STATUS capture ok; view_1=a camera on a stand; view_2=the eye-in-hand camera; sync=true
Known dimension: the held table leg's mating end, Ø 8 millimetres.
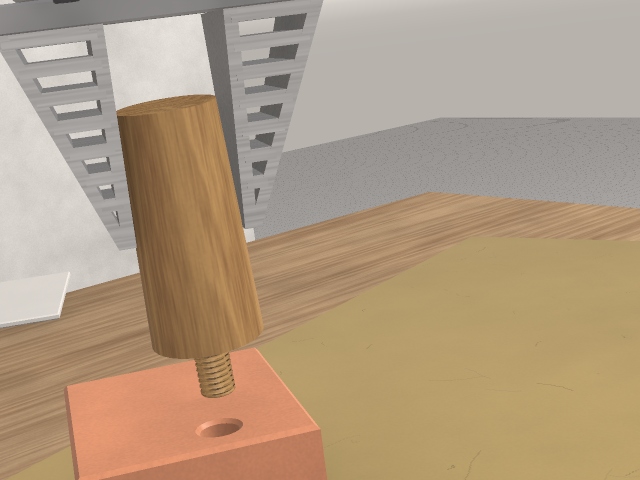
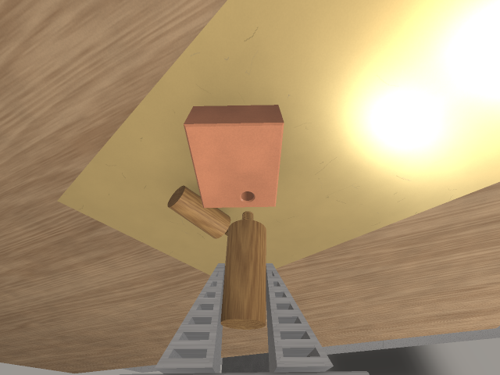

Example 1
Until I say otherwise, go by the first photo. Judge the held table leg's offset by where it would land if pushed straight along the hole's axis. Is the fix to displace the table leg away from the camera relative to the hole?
Yes
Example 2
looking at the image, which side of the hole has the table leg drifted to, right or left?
right
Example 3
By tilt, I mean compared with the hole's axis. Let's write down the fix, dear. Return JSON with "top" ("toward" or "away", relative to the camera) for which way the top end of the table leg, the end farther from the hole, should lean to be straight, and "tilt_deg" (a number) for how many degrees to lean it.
{"top": "away", "tilt_deg": 4}
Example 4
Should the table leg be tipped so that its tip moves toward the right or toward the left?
Its tip should move toward the left.
